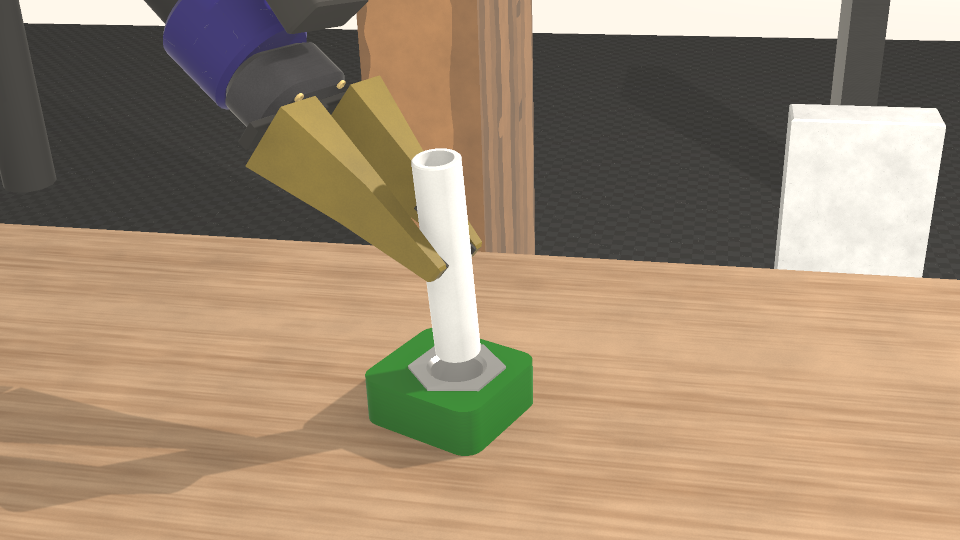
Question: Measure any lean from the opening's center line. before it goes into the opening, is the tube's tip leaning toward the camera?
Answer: no

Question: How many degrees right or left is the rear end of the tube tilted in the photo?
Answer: 3° left.

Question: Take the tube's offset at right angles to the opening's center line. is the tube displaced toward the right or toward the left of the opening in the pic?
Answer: toward the right

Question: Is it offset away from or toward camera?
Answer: Toward

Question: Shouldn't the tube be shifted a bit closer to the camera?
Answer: No

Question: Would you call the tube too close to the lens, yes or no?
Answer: Yes
